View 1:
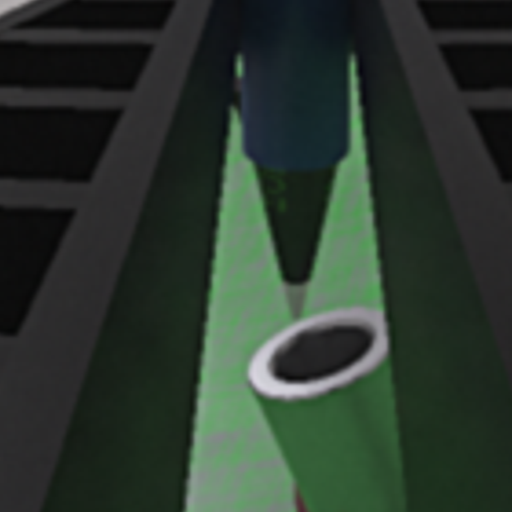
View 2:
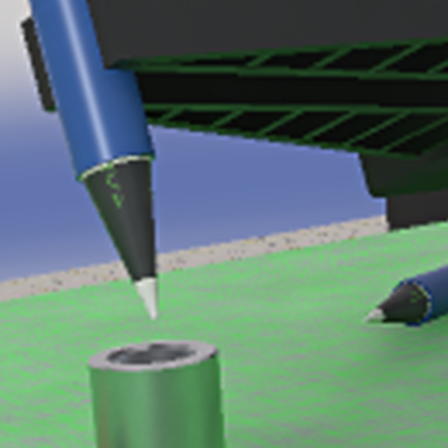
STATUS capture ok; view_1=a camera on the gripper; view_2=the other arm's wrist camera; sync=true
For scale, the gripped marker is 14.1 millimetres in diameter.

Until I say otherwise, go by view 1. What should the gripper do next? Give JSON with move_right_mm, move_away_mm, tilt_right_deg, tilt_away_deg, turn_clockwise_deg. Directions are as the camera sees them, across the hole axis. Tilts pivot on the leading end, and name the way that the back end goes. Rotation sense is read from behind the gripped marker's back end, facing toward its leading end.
{"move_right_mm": 1.5, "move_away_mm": -0.4, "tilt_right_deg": -19, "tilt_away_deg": 7, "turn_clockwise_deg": 0}
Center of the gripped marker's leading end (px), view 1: (296, 317)
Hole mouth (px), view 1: (321, 350)
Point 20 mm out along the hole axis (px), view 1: (272, 230)
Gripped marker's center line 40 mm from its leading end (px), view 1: (296, 46)
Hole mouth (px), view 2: (153, 353)
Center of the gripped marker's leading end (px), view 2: (155, 318)
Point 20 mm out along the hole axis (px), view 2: (143, 234)
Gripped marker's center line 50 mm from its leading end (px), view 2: (78, 29)
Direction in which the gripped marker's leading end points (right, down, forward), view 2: [0.26, 0.97, 0.01]
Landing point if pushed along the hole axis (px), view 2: (158, 354)
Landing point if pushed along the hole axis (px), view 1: (311, 352)
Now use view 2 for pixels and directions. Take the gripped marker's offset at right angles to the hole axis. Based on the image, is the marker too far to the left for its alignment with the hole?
No
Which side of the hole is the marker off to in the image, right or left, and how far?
Right, 1 mm
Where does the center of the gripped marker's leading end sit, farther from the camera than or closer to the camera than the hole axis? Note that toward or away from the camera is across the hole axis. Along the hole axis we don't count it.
Closer
